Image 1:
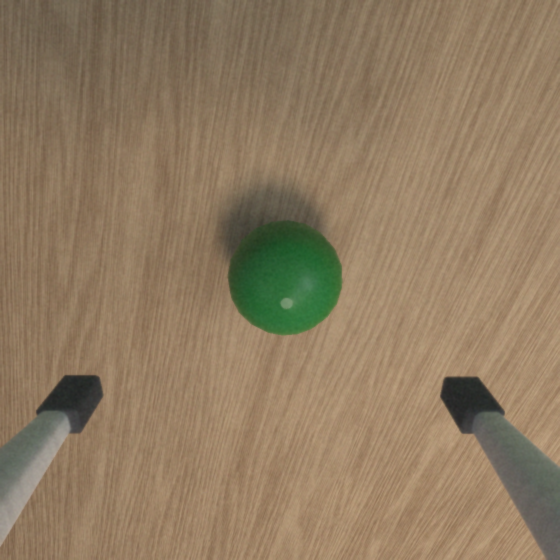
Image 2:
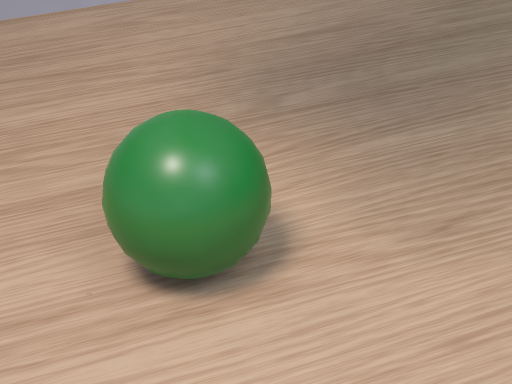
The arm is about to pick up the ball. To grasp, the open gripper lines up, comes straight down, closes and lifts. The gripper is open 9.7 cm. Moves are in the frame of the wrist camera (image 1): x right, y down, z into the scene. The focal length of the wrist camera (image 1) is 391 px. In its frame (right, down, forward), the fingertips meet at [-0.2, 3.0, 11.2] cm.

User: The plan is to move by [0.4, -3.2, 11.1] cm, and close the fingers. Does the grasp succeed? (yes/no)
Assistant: yes

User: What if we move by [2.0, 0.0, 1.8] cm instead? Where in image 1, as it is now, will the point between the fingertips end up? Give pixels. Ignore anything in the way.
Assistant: [333, 371]

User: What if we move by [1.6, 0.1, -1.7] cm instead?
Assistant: [337, 409]

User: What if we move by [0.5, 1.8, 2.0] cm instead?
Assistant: [289, 424]

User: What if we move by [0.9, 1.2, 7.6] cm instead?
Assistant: [294, 368]
